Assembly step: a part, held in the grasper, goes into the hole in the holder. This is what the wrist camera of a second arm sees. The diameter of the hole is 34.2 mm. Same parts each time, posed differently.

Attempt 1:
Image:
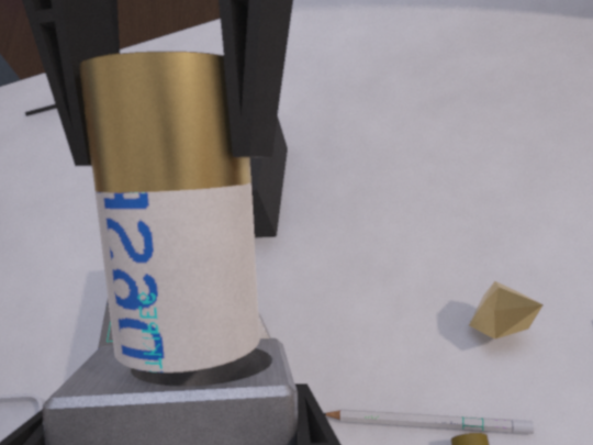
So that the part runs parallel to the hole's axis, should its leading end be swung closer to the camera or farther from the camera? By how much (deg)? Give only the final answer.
closer, 5 degrees

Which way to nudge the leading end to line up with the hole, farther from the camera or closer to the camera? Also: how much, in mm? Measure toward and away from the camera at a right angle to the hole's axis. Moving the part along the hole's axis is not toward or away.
farther, 6 mm

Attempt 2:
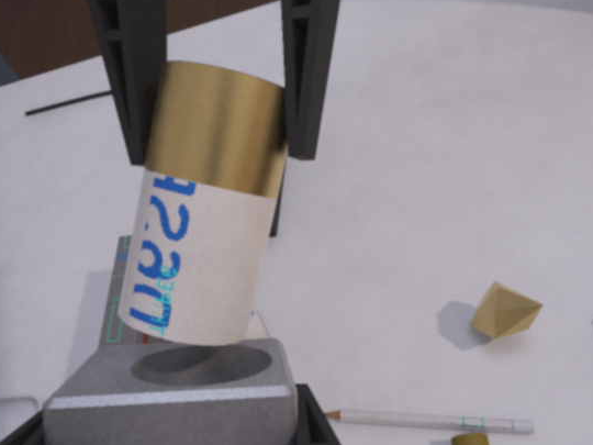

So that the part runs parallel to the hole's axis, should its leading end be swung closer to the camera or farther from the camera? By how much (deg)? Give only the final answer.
closer, 5 degrees

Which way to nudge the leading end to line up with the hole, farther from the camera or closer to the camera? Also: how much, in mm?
closer, 9 mm

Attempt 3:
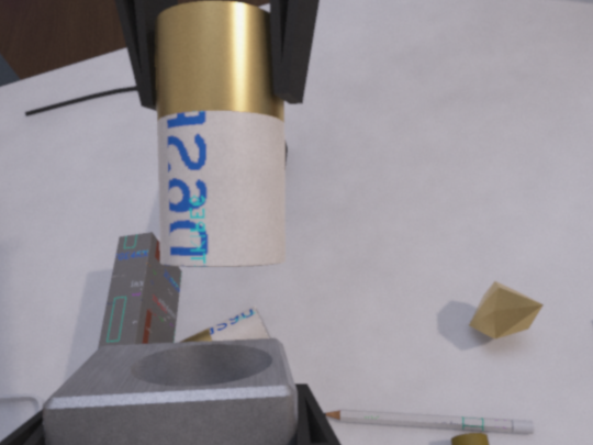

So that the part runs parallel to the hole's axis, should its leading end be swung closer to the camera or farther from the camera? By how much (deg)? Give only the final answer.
farther, 2 degrees

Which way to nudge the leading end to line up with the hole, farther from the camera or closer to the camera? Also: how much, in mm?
closer, 14 mm

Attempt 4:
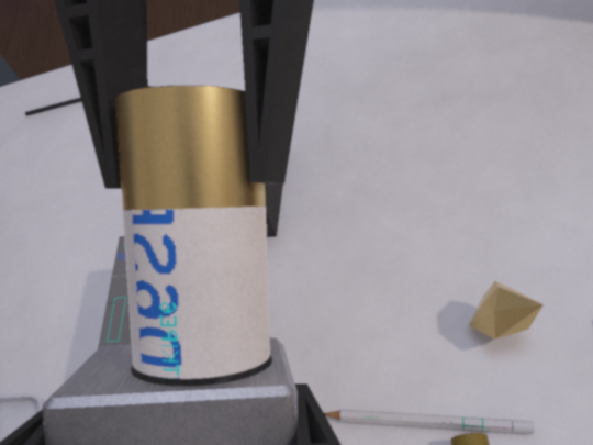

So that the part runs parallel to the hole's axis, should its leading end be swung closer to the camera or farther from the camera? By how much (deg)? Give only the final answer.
0 degrees

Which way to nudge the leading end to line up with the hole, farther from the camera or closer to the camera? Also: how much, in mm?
0 mm
